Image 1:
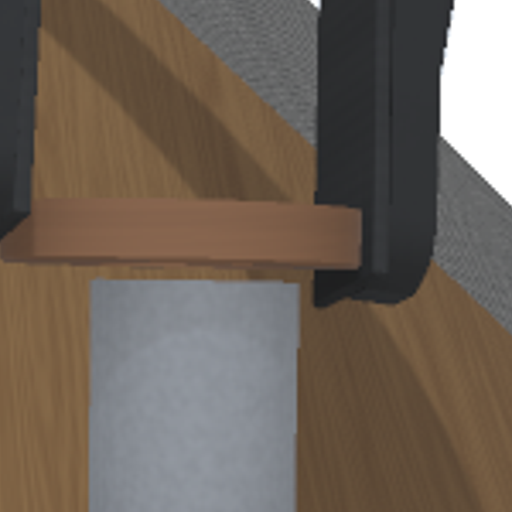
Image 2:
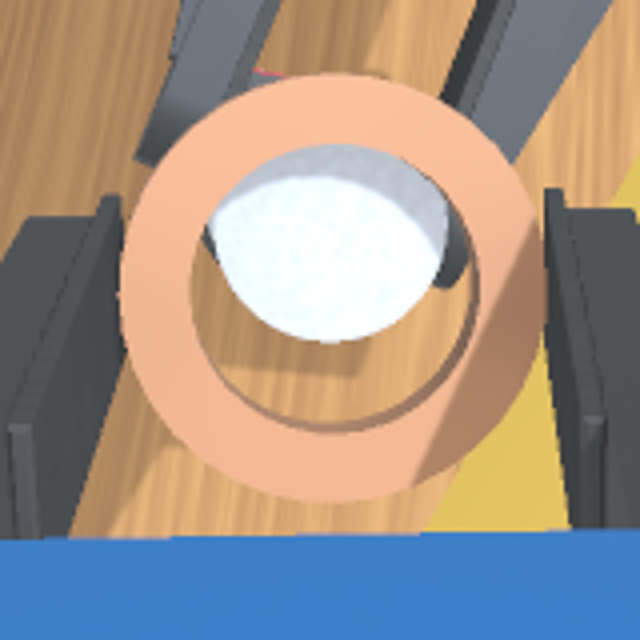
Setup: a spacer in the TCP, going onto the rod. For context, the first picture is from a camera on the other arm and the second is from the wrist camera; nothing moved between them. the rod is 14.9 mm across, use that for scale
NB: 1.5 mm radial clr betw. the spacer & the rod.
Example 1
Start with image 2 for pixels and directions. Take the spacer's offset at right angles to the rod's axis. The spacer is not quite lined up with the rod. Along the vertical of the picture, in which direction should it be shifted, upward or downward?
Upward
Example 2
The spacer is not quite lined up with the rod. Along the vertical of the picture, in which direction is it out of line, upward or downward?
Downward
